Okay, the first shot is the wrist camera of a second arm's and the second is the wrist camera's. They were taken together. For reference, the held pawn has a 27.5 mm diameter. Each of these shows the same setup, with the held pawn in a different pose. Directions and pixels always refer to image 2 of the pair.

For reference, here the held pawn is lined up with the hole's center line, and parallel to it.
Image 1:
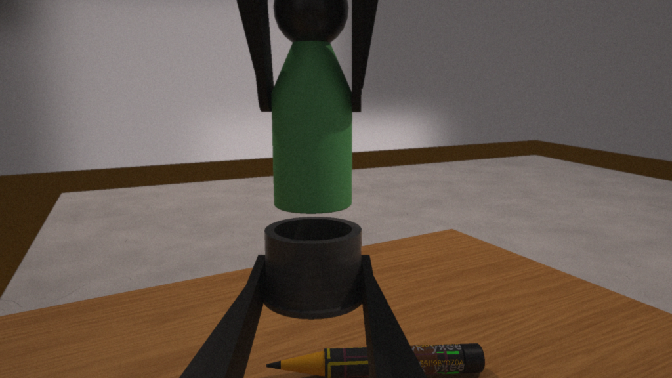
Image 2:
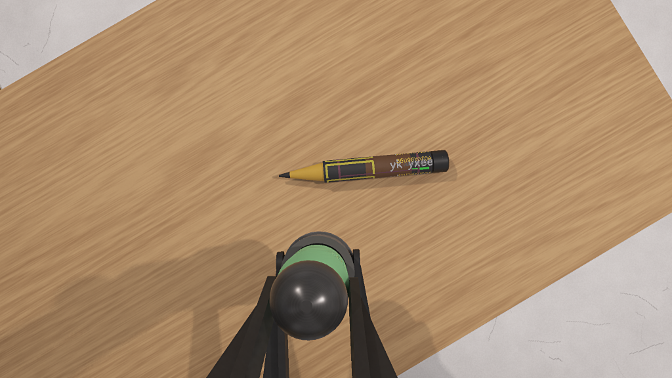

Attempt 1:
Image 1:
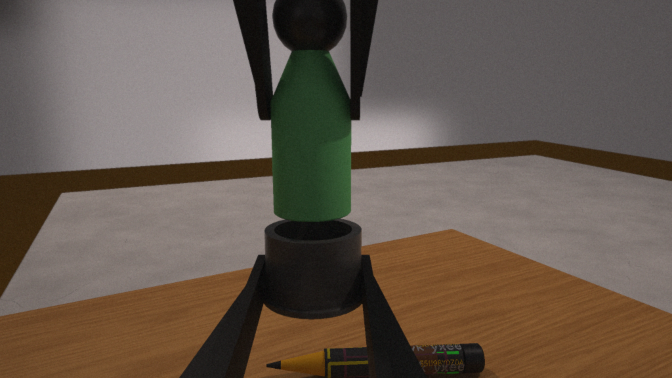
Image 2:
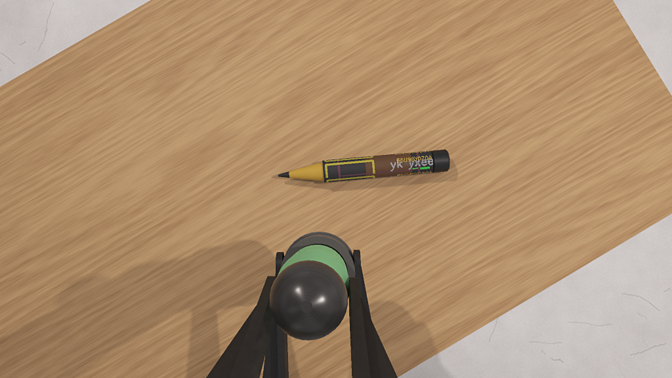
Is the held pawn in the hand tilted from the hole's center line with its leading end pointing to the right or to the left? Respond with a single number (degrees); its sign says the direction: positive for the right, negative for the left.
0
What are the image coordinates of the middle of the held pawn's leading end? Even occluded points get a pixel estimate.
[316, 275]
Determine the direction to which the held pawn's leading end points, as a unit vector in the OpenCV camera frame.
[0.00, 0.06, 1.00]

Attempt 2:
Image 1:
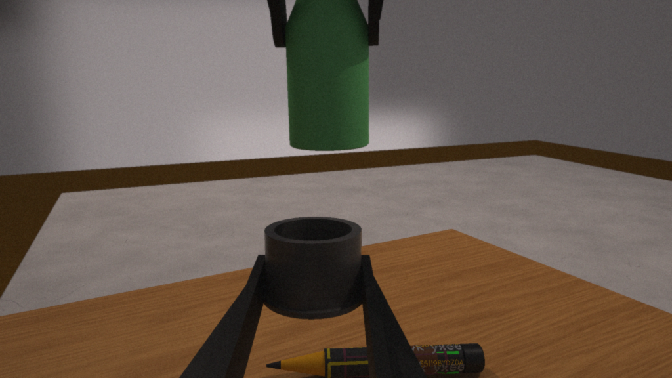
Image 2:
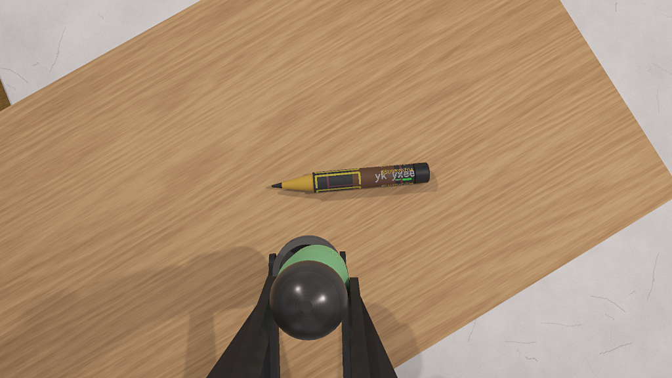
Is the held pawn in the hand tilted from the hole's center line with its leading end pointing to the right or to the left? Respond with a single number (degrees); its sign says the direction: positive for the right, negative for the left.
1
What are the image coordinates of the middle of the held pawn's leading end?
[316, 275]
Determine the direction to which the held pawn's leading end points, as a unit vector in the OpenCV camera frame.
[0.00, 0.06, 1.00]

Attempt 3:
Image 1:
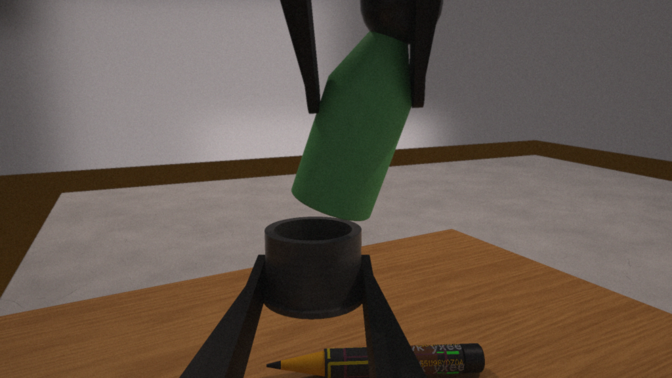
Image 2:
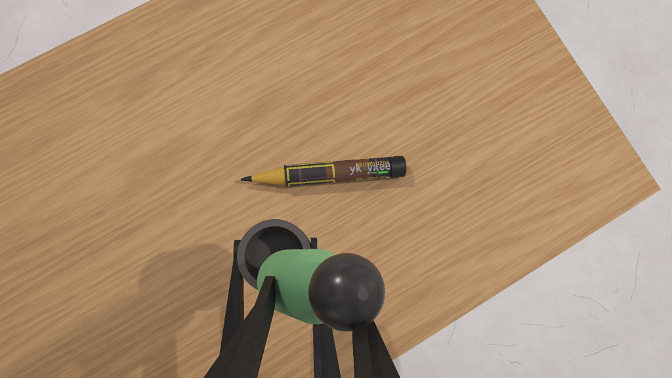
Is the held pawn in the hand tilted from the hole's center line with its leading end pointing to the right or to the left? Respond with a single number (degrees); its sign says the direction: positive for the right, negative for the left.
-19
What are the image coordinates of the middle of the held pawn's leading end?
[287, 280]
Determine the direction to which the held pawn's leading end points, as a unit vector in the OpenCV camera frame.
[-0.38, 0.12, 0.92]

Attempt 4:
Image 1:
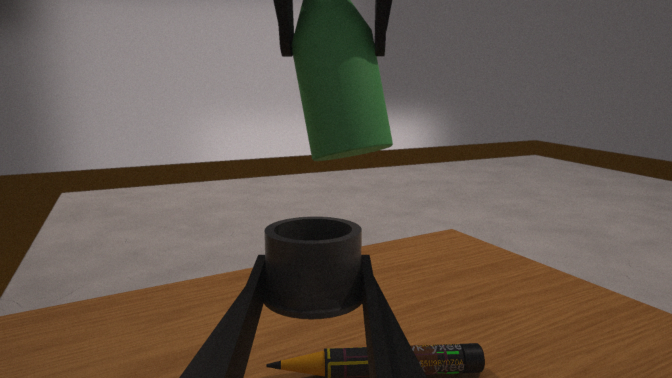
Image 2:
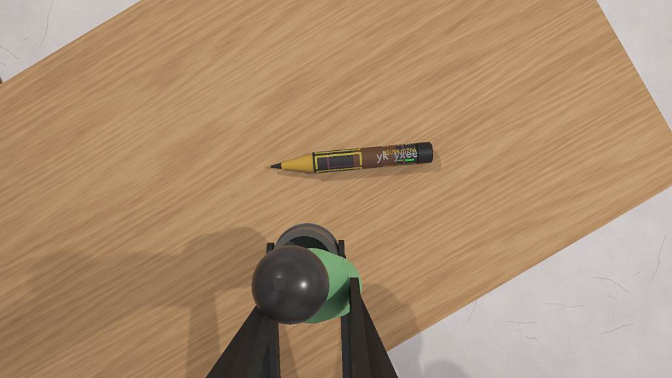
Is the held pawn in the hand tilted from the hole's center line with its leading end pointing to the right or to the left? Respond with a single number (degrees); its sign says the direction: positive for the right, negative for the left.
11
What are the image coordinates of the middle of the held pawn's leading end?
[331, 286]
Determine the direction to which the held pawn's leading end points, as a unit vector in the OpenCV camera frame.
[0.19, 0.20, 0.96]
